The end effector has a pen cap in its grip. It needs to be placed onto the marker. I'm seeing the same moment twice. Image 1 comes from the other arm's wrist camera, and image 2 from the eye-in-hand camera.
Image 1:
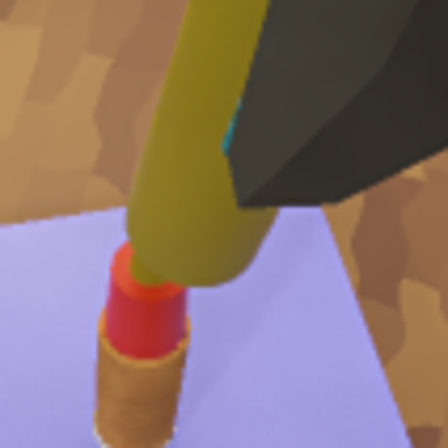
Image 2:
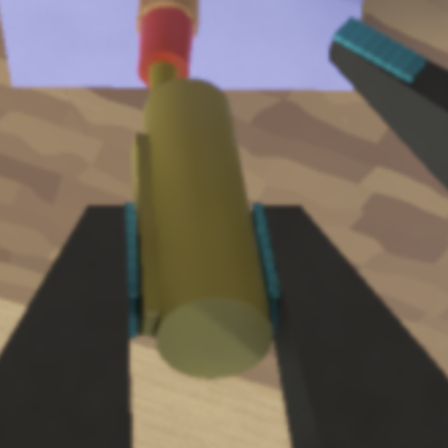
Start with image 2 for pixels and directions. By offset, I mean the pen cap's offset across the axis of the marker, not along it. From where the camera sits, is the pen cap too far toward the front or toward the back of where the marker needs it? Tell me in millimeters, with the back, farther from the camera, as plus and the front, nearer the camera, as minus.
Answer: -3.4 mm

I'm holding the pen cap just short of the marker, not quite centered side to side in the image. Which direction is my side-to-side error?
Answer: Rightward.

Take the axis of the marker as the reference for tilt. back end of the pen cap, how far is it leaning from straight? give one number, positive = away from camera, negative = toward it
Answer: -6°

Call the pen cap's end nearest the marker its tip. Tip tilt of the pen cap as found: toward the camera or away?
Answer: As found, the tip is tilted 6° away from the camera.

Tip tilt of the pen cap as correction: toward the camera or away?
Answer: As correction, the tip should be tilted 6° toward the camera.

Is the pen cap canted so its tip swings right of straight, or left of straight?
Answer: Left

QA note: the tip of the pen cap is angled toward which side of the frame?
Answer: Left
